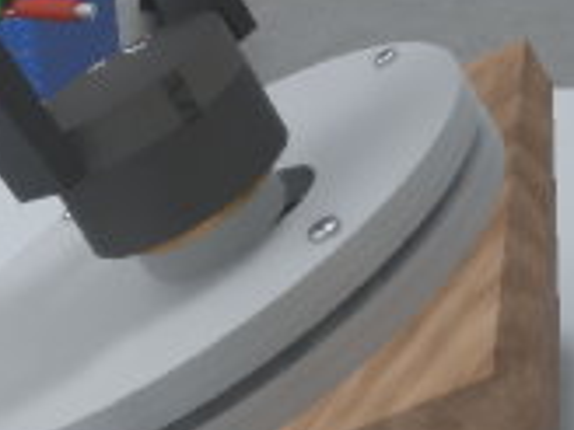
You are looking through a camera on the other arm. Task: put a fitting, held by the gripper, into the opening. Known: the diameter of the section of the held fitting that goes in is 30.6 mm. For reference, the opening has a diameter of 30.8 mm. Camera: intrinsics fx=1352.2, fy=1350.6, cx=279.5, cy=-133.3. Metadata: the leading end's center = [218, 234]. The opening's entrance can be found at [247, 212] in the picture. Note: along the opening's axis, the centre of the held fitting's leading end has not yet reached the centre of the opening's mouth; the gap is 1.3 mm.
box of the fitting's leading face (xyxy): [152, 187, 285, 283]
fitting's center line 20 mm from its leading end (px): [165, 146]
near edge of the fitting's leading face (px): [232, 258]
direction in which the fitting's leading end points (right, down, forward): [0.49, 0.86, 0.13]
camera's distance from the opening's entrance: 27.1 cm
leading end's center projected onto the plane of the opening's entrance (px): [222, 239]
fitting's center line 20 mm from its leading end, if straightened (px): [163, 146]
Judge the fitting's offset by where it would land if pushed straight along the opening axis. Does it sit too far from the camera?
No.
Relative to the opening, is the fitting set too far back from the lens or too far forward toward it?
Too far forward toward the lens, 5.1 mm.
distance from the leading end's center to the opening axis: 8.5 mm
